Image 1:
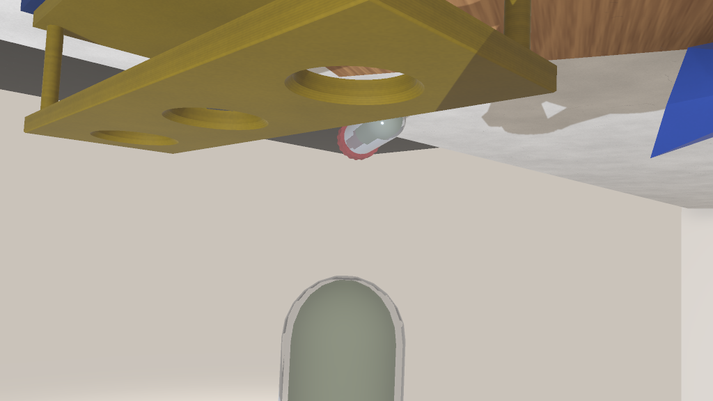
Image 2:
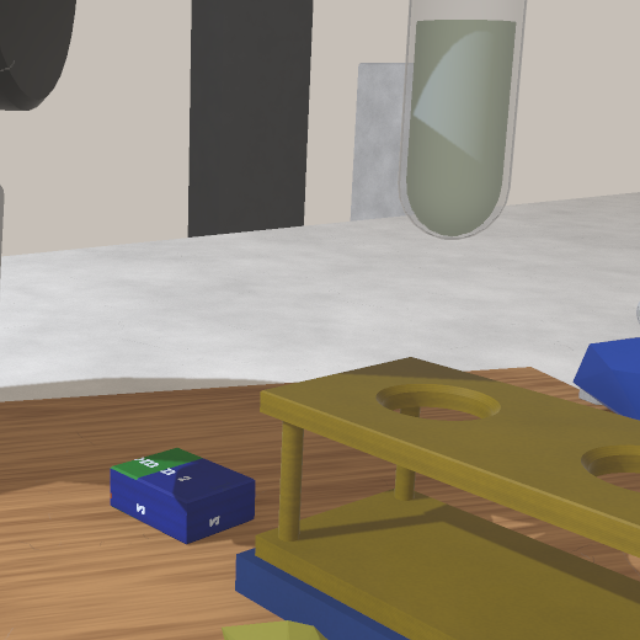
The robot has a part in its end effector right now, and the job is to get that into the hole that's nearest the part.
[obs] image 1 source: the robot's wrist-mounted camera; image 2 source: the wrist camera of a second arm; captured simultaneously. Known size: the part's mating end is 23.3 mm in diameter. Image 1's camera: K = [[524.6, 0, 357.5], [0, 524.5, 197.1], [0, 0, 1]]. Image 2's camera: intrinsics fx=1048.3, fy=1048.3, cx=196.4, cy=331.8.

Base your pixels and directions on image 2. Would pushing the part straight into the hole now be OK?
Yes. It's lined up and straight, so slide it straight in.
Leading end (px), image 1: (346, 276)
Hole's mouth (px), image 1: (354, 88)
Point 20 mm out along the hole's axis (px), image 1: (350, 190)
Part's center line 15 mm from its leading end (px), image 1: (342, 356)
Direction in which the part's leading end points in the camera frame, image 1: [0.04, -1.00, 0.07]
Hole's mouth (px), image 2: (437, 401)
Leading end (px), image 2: (449, 238)
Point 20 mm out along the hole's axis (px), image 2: (444, 313)
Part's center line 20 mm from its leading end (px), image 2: (456, 144)
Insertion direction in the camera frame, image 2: [-0.02, 0.97, 0.24]
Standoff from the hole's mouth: 36.6 mm
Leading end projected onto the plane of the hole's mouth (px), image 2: (437, 401)
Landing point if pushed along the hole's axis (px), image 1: (354, 87)
